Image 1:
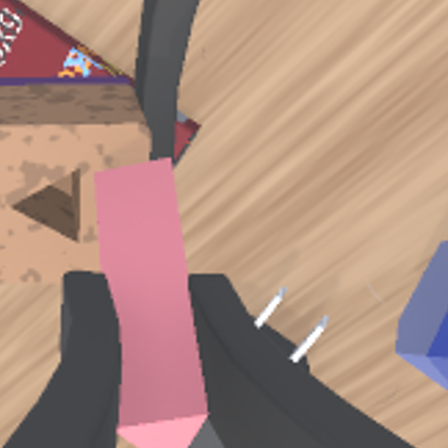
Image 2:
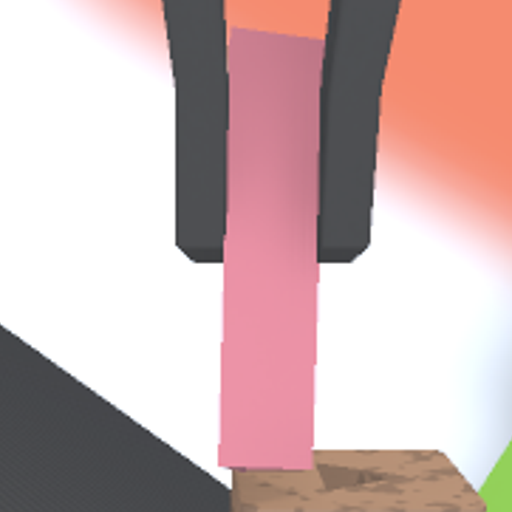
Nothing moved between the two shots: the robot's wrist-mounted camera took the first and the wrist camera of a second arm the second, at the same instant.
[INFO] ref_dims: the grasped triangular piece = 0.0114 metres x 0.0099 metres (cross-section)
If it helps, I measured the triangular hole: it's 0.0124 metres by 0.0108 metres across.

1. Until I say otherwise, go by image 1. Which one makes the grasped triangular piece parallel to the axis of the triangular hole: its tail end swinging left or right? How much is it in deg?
right, 6°
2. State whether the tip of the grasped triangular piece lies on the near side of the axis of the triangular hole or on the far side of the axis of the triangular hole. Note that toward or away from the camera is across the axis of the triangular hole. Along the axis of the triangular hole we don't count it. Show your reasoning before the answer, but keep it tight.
Image 1: tip at (136,181), triangular hole at (56,206)
Image 2: tip at (256,469), triangular hole at (349,476)
Let g be the gap along the axis, d the offset away from image 1's camera, and s the offset to the right in image 1
s ≈ 12.5 mm
In image 1 it looks -2.0 mm out along the axis: 0.37 g + 0.92 d - 0.09 s = -2.0
In image 2 it looks 0.3 mm out along the axis: 0.96 g + 0.25 d - 0.1 s = 0.3
Solving: g = 2.1 mm, d = -1.8 mm
=> near side
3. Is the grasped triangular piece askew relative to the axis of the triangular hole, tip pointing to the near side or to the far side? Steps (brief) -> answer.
If it were straight, the grasped triangular piece would be seen about 22° from end-on
It's seen about 40° from end-on
Its tail end leans 40 - 22 = 18° to the far side, so its tip points to the near side
=> near side
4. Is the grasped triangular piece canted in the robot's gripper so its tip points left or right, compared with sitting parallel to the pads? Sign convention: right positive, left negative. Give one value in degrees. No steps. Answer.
1
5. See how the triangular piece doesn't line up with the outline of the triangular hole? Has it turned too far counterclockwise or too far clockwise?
clockwise
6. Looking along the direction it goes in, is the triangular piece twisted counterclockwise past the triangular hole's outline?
No.
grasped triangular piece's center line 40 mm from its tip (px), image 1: (158,387)
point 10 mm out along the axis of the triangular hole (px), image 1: (59,232)
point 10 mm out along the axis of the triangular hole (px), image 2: (355,394)
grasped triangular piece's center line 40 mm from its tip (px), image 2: (267,116)
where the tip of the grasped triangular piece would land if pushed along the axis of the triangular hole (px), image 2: (256,487)
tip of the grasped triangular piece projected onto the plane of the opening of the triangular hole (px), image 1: (134,176)
